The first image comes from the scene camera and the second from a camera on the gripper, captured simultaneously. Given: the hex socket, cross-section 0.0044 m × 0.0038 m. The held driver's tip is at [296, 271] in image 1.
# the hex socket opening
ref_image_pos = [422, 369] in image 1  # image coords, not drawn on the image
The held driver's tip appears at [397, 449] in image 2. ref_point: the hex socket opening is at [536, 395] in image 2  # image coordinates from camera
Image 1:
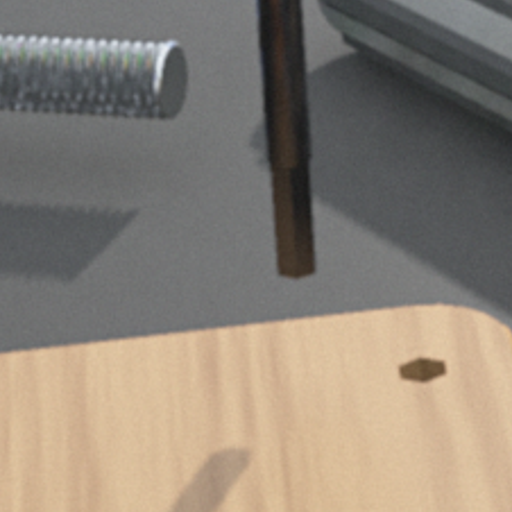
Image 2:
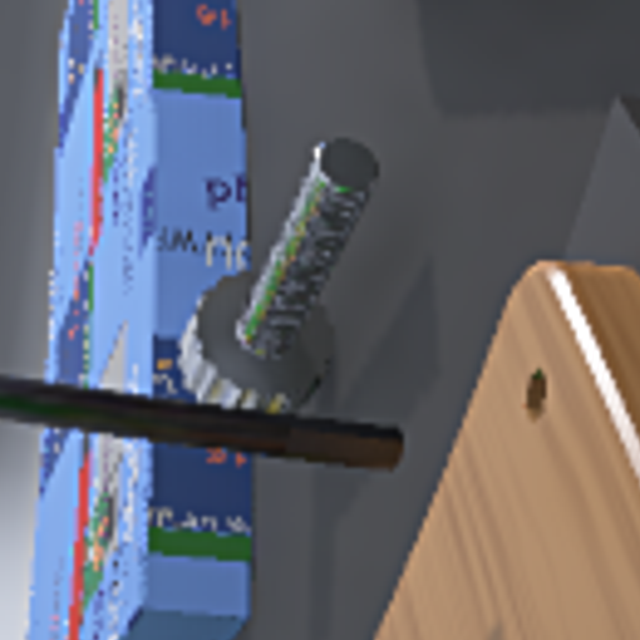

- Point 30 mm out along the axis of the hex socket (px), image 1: [391, 22]
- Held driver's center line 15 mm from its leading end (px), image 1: [285, 98]
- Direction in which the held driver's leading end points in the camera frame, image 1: [0.05, 0.85, 0.53]
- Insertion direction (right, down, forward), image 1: [0.09, 0.84, 0.53]
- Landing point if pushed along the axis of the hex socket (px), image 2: [487, 456]
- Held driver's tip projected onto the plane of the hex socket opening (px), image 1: [306, 357]

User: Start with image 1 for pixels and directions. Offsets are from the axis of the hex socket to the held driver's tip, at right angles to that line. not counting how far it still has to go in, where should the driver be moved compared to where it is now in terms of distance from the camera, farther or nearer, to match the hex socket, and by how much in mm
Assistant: nearer, 4.0 mm

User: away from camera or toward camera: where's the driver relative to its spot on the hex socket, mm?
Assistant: away from camera, 4.0 mm

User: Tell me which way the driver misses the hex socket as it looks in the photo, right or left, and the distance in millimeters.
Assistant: Left, 9.3 millimeters

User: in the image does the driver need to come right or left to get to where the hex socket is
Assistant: right

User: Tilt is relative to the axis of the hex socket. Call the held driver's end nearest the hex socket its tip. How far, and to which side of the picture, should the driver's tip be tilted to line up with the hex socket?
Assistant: 2° to the right

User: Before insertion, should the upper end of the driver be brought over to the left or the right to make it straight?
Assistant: left

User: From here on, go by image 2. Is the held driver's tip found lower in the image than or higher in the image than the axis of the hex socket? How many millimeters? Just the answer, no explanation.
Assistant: 4.9 mm lower

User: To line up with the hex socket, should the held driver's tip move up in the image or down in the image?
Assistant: Up
